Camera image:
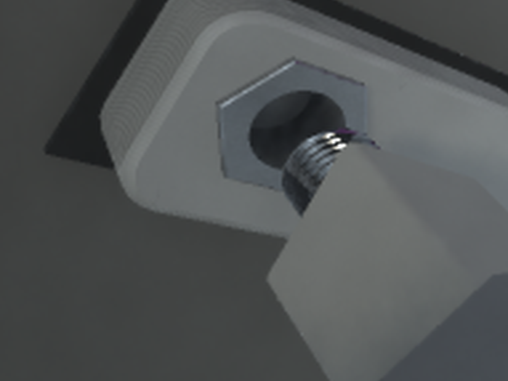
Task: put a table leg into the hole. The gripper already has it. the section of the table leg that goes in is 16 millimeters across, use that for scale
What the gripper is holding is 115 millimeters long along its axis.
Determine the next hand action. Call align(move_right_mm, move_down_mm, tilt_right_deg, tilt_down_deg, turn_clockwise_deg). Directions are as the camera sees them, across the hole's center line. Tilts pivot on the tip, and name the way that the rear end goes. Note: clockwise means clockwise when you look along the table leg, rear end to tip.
align(1.3, 5.0, 0, 0, 0)
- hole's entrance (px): (299, 131)
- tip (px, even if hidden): (332, 169)
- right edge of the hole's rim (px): (344, 116)
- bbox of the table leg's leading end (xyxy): [284, 130, 376, 208]
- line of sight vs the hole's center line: 27 deg
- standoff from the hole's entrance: 28.9 mm
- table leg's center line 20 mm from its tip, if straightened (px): (373, 220)
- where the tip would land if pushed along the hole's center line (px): (285, 111)
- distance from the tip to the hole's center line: 5.1 mm
